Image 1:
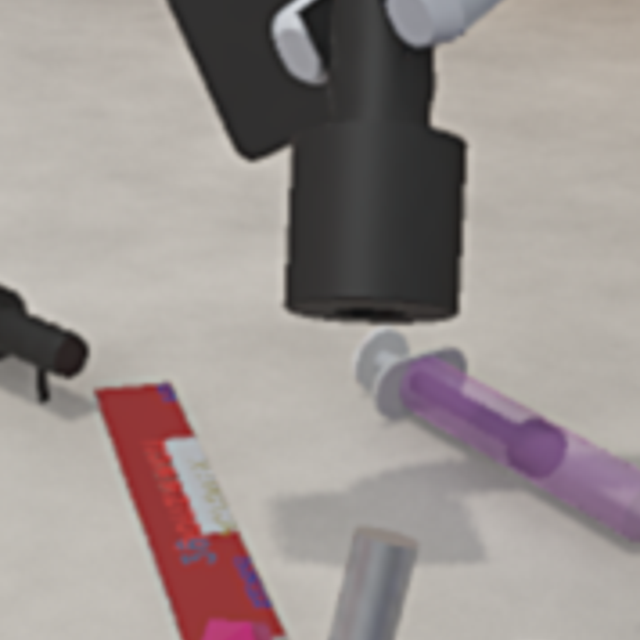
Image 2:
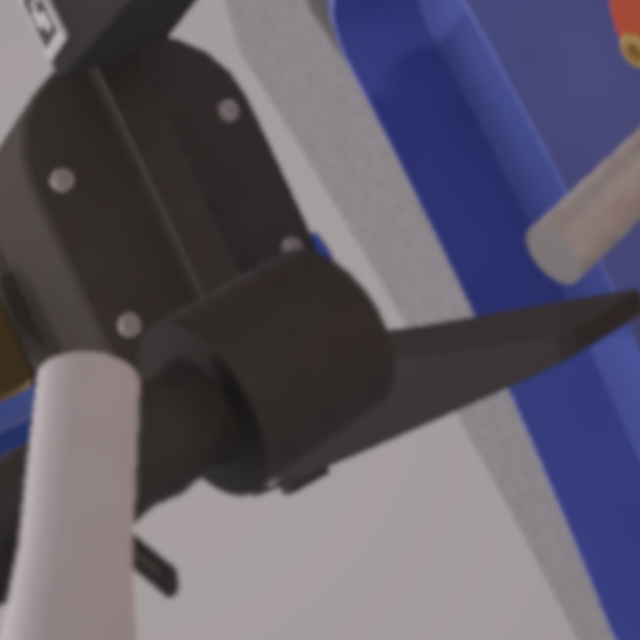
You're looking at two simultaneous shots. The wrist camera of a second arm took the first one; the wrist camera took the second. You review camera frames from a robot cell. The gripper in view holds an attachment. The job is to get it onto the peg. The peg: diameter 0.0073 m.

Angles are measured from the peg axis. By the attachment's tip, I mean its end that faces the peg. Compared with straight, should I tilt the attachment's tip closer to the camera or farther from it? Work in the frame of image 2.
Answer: Closer to the camera.
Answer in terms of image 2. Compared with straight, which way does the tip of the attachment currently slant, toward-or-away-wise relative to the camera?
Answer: Away from the camera
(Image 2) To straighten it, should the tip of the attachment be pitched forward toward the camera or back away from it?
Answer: The tip should be pitched forward toward the camera.
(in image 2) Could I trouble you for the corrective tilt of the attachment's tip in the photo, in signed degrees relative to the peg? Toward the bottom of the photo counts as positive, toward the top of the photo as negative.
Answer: -6°
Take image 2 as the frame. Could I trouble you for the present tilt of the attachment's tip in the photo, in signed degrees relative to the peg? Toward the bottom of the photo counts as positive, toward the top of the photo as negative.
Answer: +6°
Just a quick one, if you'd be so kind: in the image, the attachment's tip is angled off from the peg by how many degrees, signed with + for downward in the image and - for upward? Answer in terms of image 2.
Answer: +6°
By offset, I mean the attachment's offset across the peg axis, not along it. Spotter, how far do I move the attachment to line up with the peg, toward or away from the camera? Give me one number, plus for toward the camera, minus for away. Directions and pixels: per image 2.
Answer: +3.4 mm
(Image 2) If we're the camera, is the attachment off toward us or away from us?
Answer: away from us
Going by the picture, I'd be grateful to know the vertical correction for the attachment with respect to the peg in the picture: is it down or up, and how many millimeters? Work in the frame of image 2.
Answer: Down, 9.4 mm
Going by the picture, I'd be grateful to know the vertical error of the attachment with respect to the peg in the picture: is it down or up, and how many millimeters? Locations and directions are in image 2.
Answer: Up, 9.4 mm
